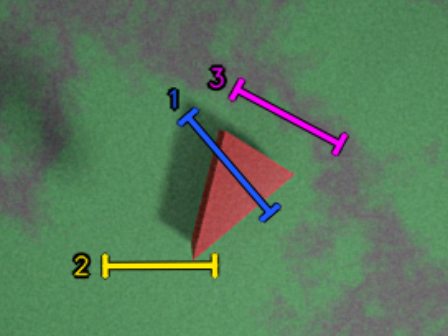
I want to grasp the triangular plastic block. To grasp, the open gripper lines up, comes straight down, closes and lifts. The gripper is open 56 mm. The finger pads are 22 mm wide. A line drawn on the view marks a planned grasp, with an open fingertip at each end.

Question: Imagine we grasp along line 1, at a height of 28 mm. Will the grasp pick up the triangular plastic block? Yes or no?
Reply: Yes
